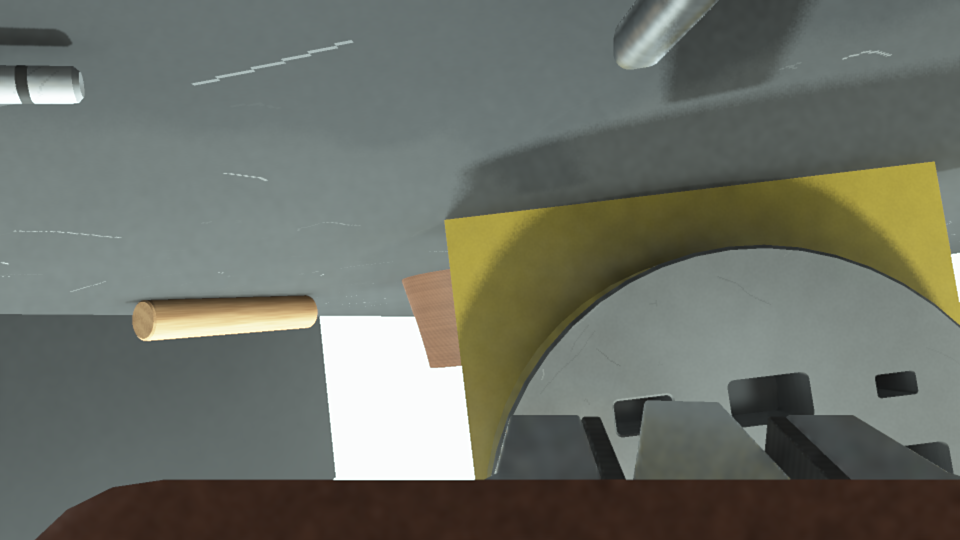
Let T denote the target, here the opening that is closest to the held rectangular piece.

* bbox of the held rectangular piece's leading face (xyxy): [647, 403, 719, 439]
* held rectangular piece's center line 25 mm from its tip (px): [689, 441]
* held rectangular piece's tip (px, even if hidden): [682, 421]
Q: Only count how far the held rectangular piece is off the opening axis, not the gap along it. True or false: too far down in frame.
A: False
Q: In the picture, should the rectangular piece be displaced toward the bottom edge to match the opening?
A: Yes
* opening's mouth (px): [644, 415]
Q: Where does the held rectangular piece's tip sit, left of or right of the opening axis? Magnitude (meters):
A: 0.0035 m left
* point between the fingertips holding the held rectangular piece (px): [679, 467]
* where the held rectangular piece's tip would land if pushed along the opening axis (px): [630, 398]
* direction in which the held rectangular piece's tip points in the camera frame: [0.24, 0.08, 0.97]
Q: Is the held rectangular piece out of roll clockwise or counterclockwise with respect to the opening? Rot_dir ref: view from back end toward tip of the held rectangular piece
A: clockwise
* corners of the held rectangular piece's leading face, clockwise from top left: [647, 403], [717, 404], [719, 439], [647, 437]
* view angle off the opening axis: 15°
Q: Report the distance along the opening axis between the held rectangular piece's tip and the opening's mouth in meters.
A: Can't tell exactly from nearly end-on: roughly 0.0390 to 0.0580 m. A look from the side would help.
